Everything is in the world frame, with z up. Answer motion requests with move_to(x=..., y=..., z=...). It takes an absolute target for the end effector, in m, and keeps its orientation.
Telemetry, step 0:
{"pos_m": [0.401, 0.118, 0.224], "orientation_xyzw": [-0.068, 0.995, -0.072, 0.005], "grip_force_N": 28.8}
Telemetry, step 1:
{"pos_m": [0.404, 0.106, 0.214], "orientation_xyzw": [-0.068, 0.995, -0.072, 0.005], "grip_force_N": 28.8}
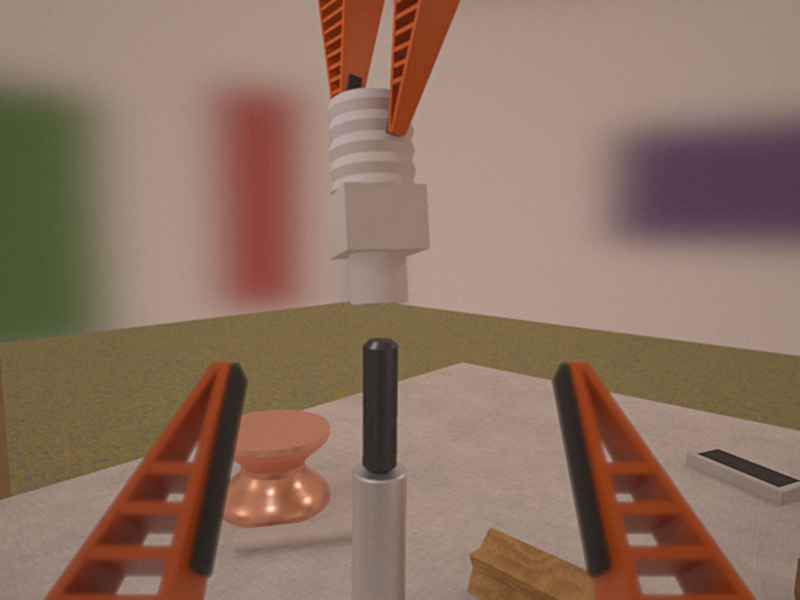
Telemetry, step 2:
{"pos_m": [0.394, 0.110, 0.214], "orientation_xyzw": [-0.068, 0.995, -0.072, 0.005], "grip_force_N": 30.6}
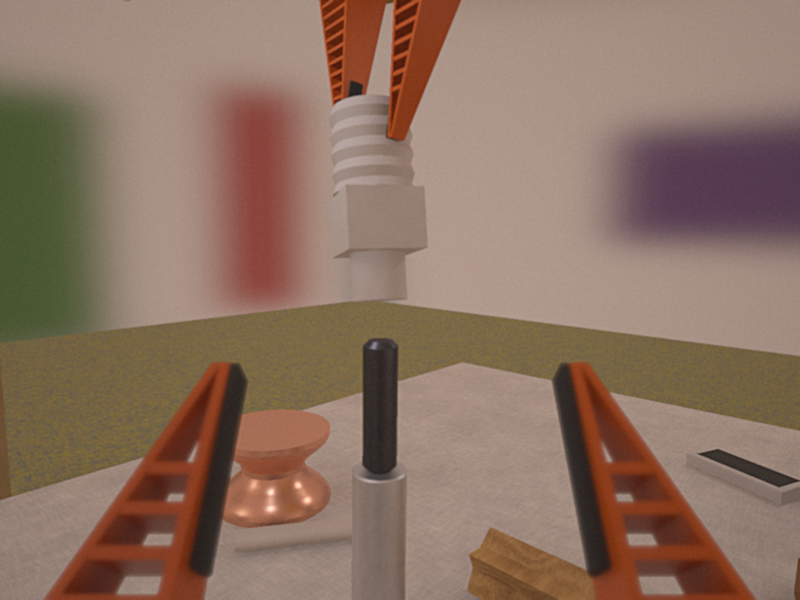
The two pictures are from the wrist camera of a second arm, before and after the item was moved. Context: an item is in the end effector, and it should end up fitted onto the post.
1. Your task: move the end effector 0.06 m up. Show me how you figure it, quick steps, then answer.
Now at [0.394, 0.110, 0.214]
Move by [0.000, 0.000, 0.060]
x: 0.394 + 0.000 = 0.394
y: 0.110 + 0.000 = 0.110
z: 0.214 + 0.060 = 0.274
Answer: move_to(x=0.394, y=0.110, z=0.274)
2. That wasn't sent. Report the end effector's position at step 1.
[0.404, 0.106, 0.214]
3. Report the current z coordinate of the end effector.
0.214 m
